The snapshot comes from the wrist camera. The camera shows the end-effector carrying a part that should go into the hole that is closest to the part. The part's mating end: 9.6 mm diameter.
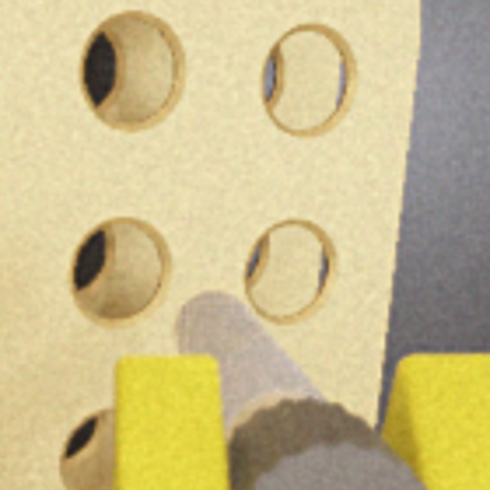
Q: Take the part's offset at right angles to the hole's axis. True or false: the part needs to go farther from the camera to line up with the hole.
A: False
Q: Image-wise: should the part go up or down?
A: Up
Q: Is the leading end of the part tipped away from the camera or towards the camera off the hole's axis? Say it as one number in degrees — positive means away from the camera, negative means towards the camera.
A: 21.1
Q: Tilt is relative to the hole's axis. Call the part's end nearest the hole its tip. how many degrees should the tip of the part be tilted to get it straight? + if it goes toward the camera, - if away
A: +21.1°
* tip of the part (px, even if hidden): (213, 330)
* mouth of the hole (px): (121, 273)
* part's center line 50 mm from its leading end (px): (265, 421)
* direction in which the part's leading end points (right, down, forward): [0.00, -0.24, 0.97]
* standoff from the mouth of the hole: 27 mm
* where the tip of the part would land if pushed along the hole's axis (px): (123, 289)
